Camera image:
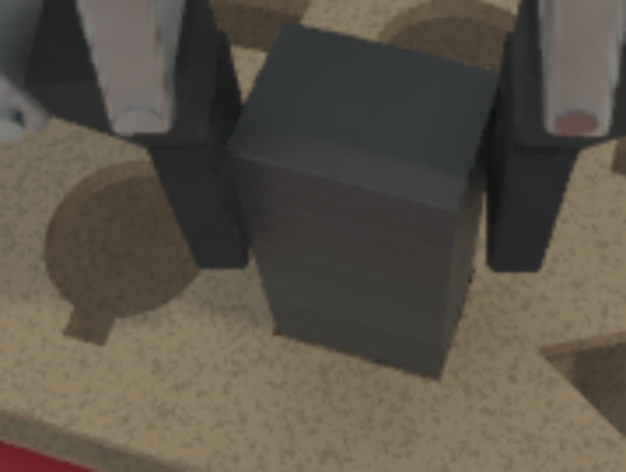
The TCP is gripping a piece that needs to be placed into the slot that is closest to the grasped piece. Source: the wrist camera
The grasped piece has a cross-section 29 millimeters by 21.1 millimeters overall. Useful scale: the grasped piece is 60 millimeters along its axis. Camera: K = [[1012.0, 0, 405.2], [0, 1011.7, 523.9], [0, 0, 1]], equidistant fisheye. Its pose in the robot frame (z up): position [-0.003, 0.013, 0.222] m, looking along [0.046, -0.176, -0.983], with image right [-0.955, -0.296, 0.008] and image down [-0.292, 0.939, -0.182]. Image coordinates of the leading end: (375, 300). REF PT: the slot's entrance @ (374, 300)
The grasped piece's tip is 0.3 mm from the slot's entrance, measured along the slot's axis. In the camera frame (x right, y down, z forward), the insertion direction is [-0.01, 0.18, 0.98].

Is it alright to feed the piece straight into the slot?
Yes. It's lined up and straight, so slide it straight in.
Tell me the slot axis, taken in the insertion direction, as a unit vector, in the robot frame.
[0.00, 0.00, -1.00]
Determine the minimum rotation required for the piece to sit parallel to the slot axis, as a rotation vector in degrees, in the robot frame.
[0, 0, 0]
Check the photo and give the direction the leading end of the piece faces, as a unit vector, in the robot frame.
[0.00, 0.00, -1.00]
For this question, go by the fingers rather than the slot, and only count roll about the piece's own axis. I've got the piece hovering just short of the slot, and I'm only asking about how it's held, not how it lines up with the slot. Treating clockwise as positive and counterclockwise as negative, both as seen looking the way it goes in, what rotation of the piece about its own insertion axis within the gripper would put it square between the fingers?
-16°
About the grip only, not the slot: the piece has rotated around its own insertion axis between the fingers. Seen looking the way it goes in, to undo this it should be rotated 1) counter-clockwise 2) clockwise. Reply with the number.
1
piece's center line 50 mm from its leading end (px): (367, 148)
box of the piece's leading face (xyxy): [276, 227, 472, 378]
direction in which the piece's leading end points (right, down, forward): [-0.01, 0.18, 0.98]
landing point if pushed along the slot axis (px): (375, 300)
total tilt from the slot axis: 0°
